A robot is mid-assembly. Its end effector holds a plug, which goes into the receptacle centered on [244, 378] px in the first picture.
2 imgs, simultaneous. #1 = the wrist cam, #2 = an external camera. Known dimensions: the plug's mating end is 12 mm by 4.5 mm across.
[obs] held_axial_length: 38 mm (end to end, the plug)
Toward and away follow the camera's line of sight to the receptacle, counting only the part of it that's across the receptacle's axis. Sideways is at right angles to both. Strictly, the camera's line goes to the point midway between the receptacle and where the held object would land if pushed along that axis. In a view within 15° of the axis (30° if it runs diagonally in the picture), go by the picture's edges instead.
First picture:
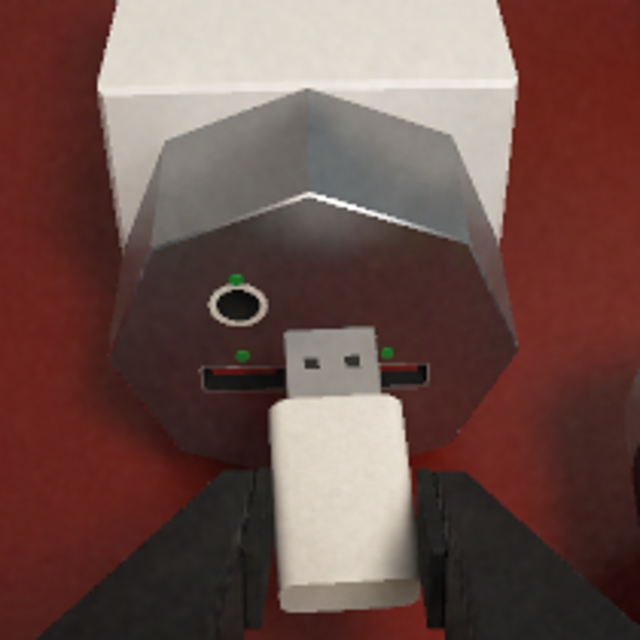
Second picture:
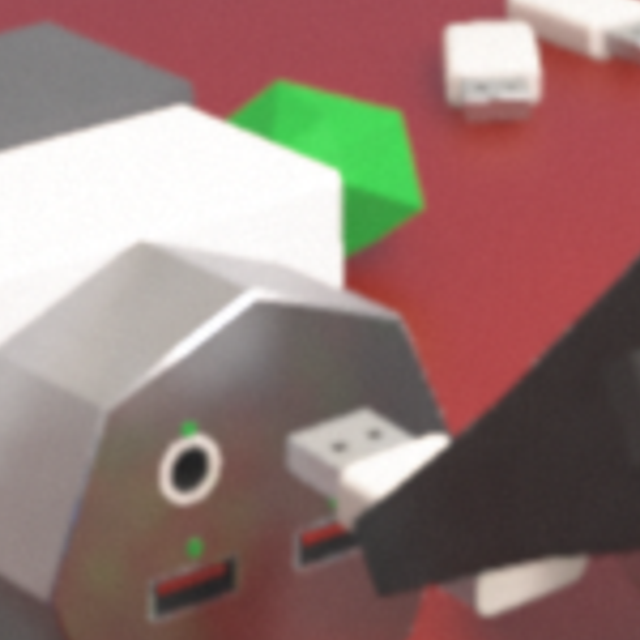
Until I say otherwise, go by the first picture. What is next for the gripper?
Swing the plug's back end 2 deg left and 6 deg to the near side, pivoting on its tip. Move the plug 12 mm left and 19 mm to the far side. Then guide it straight in.
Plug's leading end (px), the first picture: x=329, y=338
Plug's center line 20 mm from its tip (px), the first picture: x=339, y=465
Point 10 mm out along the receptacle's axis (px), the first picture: x=242, y=429
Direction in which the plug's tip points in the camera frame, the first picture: [-0.07, -0.75, 0.65]
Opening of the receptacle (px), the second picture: x=195, y=587
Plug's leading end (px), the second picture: x=326, y=438
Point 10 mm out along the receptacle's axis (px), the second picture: x=242, y=614
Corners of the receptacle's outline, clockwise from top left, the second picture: x=151, y=583, x=236, y=554, x=237, y=590, x=153, y=620
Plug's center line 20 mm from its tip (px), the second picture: x=433, y=505
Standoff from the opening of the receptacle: 10 mm
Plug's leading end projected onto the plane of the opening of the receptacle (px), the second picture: x=275, y=413
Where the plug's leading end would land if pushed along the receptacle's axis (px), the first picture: x=327, y=284
